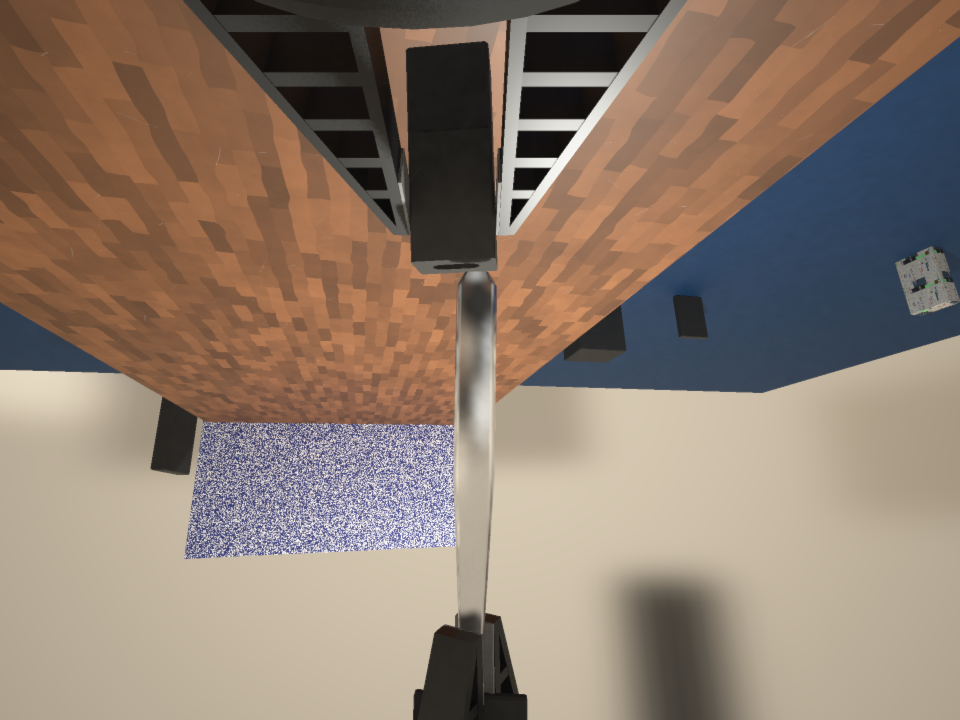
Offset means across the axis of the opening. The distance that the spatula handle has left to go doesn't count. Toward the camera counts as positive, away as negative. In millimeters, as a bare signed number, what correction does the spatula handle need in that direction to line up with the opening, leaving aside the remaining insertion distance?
-4.0
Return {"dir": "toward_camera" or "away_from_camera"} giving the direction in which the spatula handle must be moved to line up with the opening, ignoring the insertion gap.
{"dir": "away_from_camera"}
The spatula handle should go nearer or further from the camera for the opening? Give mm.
Further, 4.0 mm.
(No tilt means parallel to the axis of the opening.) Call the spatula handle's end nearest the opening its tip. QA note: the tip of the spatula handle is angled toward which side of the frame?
Right
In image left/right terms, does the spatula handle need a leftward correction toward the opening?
Yes
